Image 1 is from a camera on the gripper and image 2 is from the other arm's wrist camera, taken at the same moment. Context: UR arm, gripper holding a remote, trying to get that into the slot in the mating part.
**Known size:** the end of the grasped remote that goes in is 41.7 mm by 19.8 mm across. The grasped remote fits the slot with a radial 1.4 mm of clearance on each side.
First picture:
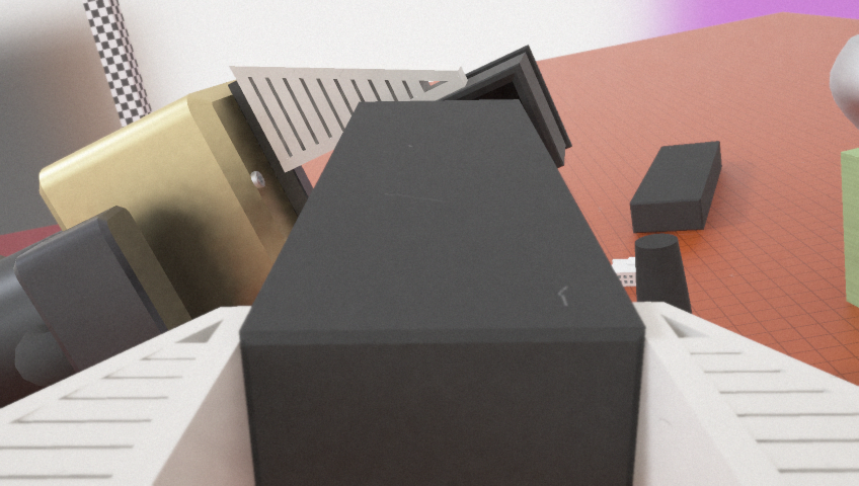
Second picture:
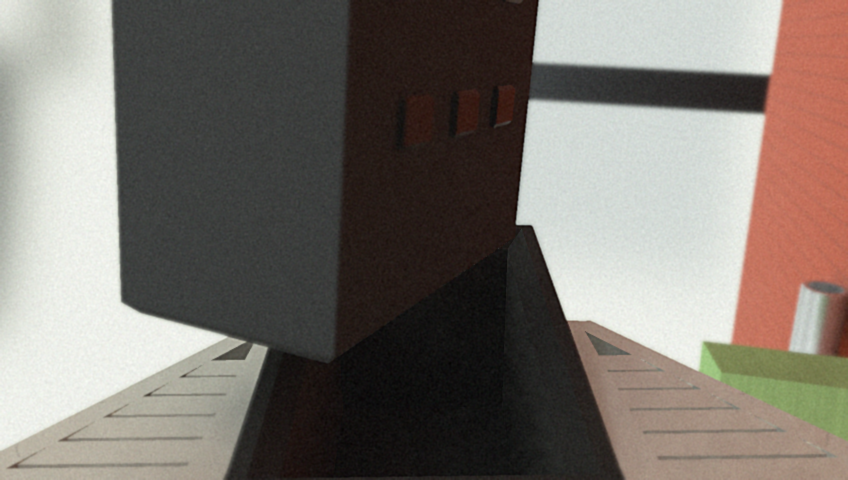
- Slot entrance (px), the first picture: (454, 153)
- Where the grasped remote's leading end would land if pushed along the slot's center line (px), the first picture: (442, 132)
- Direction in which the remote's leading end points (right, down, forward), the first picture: [0.01, -0.34, 0.94]
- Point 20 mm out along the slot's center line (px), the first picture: (443, 171)

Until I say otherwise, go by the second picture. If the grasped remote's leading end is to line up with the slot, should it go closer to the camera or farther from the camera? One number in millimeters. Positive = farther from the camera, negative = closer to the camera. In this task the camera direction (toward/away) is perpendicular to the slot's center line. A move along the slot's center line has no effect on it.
0.2
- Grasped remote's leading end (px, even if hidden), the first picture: (439, 137)

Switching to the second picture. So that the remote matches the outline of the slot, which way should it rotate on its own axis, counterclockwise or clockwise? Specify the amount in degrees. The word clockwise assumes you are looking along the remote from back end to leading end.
Counterclockwise, 25.0°

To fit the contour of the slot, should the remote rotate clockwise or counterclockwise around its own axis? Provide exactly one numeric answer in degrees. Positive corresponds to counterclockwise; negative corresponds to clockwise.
25.0
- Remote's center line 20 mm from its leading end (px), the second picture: (364, 68)
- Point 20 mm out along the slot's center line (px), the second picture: (419, 130)

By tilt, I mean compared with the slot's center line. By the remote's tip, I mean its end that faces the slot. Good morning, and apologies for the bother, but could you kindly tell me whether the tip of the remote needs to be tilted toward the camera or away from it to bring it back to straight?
Away

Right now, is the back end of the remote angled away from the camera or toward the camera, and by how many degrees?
Away from the camera, 7.8 degrees
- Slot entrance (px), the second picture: (421, 319)
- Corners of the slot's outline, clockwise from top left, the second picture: (332, 236), (508, 234), (569, 457), (276, 461)
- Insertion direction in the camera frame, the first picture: [0.17, -0.32, 0.93]
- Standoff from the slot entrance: 5.6 mm
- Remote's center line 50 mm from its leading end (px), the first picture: (439, 188)
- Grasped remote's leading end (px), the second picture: (354, 273)

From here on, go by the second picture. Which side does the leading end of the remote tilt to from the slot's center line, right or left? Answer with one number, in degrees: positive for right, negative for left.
-5.0

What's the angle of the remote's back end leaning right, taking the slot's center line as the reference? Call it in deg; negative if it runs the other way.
5.0
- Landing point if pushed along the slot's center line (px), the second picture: (356, 322)

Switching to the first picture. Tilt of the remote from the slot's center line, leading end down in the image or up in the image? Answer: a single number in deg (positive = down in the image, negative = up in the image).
-0.6

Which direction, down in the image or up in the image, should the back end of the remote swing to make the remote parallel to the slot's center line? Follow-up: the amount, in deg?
Up, 0.6°

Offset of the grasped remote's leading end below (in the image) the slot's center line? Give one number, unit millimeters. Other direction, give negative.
-5.7

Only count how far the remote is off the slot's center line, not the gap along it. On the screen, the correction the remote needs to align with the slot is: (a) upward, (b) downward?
(b) downward
